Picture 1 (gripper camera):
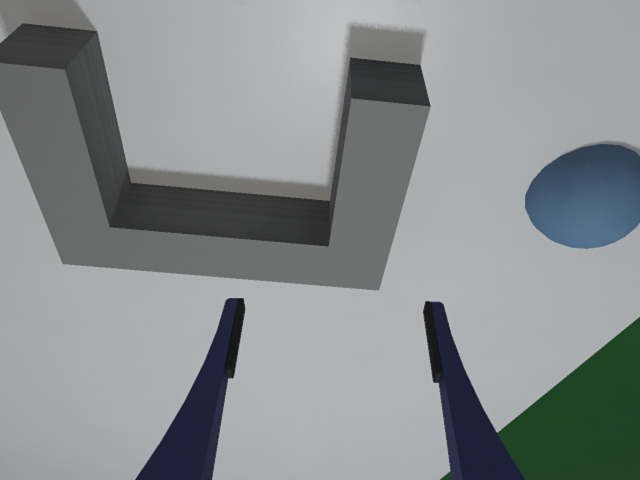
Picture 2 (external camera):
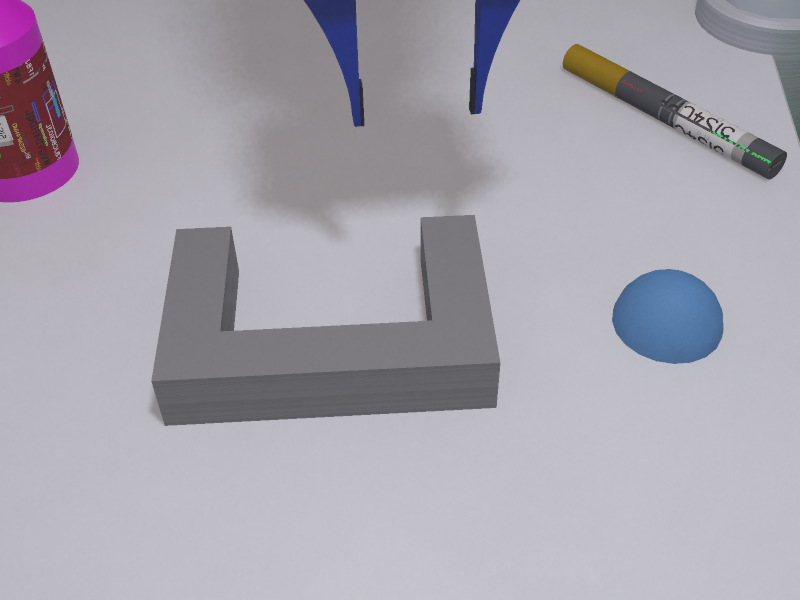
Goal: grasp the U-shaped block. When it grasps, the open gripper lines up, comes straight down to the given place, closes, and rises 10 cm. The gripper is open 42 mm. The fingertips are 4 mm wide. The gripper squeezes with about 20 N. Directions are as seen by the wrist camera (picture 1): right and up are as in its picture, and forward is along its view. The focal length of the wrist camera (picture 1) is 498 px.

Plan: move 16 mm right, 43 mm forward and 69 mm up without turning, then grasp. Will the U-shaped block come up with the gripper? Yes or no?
No
